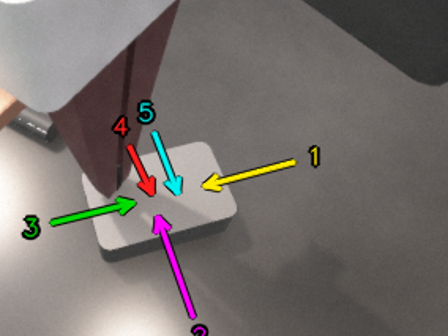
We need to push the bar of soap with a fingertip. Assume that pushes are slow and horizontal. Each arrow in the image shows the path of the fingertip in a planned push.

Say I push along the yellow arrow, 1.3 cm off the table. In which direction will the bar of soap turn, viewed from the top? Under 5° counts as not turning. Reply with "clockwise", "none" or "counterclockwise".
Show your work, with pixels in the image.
The push goes from (293, 162) to (205, 185).
In the image, it goes mostly left.
The center of mass is at (156, 200).
The push's line passes through the center of mass.
Pushing left, through the center of mass, slides it with almost no turn.
Answer: none
